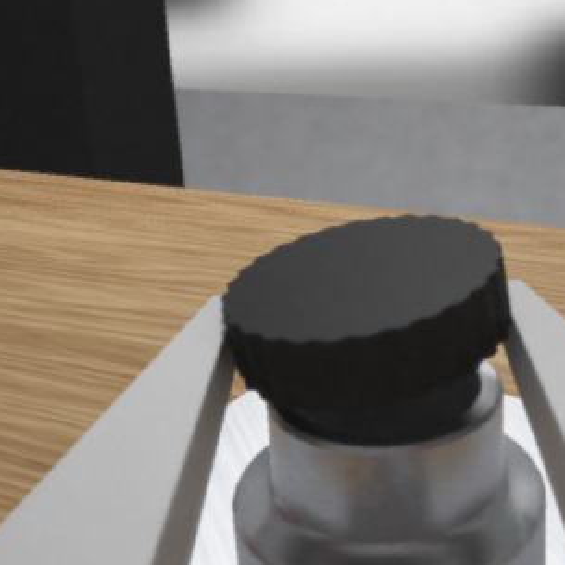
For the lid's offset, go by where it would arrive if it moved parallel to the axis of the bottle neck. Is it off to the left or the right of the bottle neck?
left
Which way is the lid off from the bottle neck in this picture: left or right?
left
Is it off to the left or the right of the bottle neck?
left
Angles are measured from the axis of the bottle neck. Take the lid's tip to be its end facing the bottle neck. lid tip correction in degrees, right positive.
-8
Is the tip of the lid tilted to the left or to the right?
The tip is tilted to the right.
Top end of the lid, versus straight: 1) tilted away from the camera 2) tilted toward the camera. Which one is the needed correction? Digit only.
1
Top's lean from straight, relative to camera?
2° toward the camera.
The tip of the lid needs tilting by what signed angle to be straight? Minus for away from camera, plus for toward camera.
+2°
